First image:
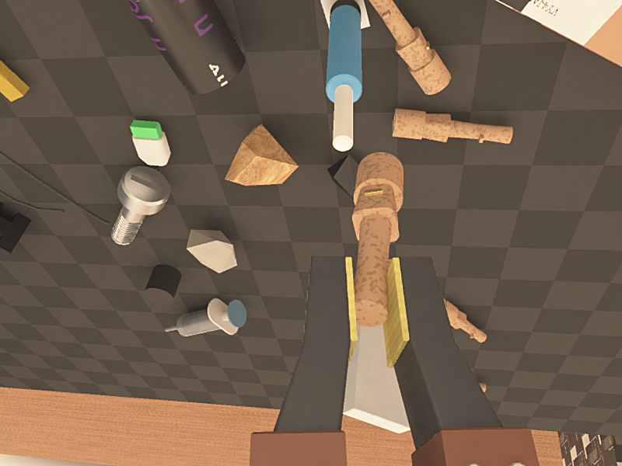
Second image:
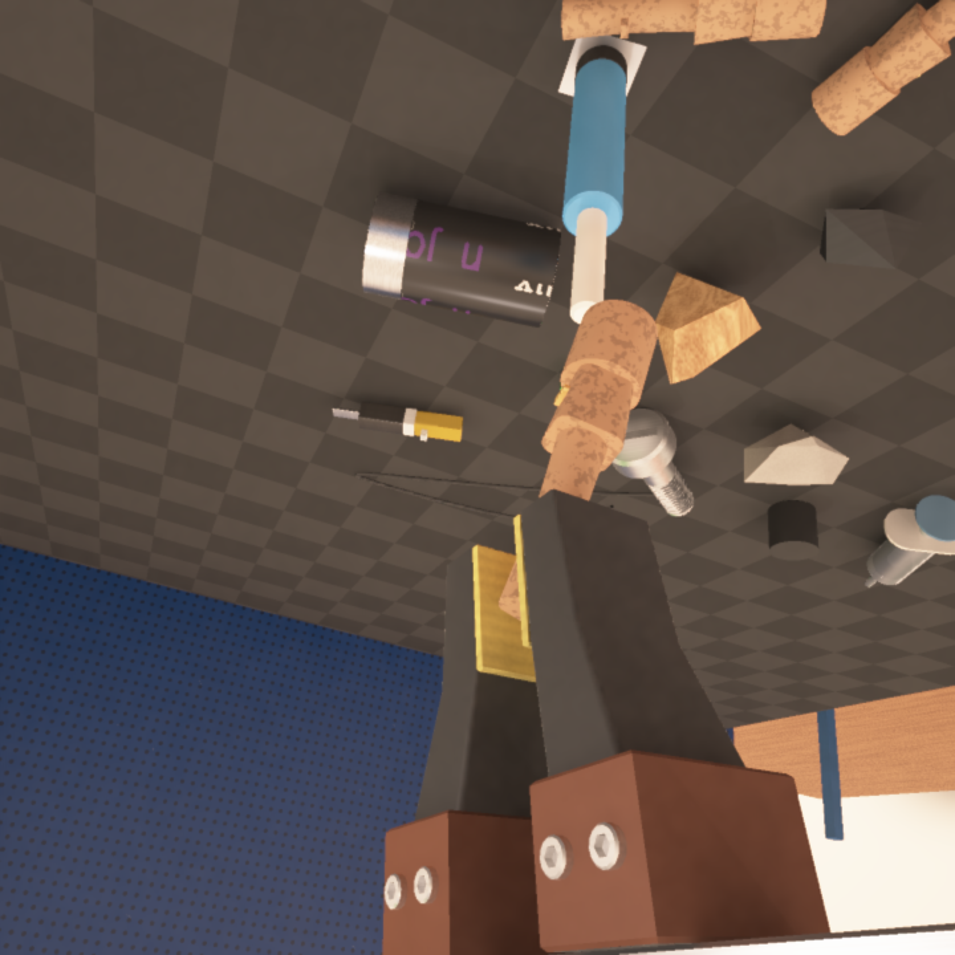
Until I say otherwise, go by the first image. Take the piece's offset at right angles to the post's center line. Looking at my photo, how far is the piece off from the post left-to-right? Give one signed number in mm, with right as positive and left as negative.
+12 mm
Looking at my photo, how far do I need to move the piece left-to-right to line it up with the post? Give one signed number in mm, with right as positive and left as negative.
-12 mm
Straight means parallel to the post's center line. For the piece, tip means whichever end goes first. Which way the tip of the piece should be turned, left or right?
It should be turned to the left.
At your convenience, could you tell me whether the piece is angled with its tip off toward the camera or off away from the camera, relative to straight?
Away
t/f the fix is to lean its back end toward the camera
false
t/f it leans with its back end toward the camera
true
